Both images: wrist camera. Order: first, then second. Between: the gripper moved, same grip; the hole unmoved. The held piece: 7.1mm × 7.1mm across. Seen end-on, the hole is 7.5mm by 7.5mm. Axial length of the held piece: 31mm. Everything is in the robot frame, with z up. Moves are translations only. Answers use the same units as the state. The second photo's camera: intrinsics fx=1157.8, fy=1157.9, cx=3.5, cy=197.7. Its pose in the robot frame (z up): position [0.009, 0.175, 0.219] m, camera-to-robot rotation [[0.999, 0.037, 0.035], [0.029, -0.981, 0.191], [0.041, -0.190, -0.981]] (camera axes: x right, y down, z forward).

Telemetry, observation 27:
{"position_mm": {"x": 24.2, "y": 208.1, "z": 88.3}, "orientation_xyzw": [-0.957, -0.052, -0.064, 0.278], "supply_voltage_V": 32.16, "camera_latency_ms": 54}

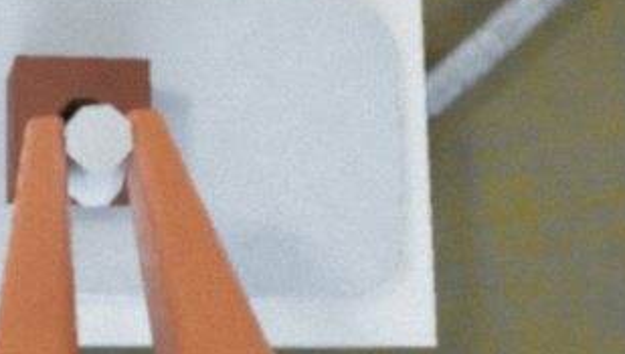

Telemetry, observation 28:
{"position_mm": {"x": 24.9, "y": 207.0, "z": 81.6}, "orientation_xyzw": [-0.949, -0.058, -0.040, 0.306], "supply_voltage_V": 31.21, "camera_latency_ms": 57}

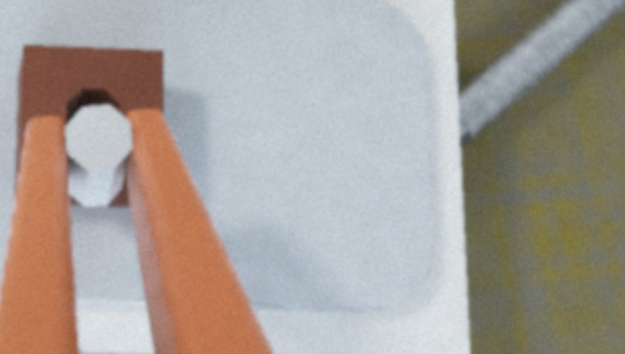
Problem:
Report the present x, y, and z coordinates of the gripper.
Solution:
{"x": 24.9, "y": 207.0, "z": 81.6}
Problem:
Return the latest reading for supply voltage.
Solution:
31.21 V
